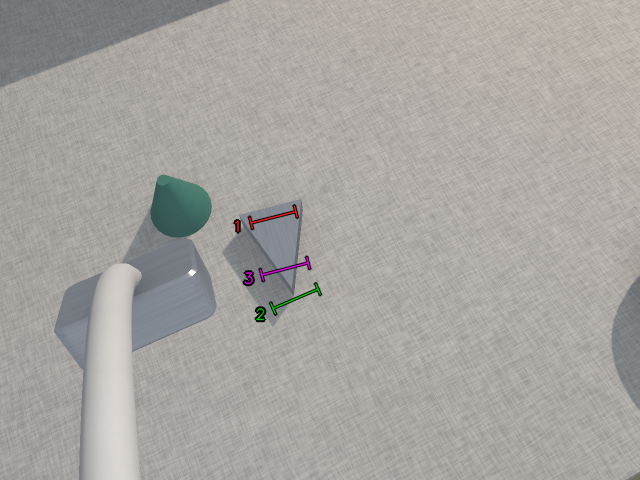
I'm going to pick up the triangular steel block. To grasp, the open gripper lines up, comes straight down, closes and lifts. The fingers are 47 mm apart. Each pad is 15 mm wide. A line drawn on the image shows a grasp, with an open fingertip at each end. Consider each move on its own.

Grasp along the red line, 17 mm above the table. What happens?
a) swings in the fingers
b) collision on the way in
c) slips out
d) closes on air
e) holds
b

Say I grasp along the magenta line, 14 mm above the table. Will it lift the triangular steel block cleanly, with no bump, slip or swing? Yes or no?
No
